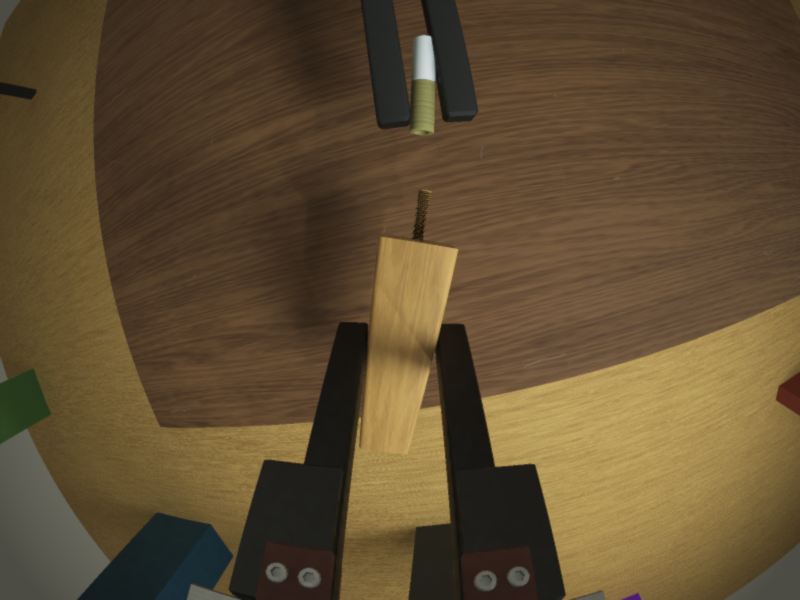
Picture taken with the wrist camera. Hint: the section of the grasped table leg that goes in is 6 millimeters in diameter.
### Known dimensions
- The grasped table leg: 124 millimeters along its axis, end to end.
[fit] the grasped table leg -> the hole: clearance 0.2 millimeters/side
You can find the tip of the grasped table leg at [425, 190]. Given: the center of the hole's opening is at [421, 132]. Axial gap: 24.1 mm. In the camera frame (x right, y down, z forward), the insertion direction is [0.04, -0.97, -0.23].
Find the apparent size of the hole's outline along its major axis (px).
16 px
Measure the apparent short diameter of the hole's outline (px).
4 px
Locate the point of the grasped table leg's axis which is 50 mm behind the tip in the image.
[407, 302]
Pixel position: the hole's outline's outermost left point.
[413, 132]
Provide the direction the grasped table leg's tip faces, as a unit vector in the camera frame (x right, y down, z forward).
[0.15, -0.96, -0.23]
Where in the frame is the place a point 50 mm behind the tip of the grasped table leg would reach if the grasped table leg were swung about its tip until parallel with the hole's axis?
[419, 304]
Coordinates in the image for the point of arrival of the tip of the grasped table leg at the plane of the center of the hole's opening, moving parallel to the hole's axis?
[427, 136]
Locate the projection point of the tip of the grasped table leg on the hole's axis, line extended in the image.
[419, 188]
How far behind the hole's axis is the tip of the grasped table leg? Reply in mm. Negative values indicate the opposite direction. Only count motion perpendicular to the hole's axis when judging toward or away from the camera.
7
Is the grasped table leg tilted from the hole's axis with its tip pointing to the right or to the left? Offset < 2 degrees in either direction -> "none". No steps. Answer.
right
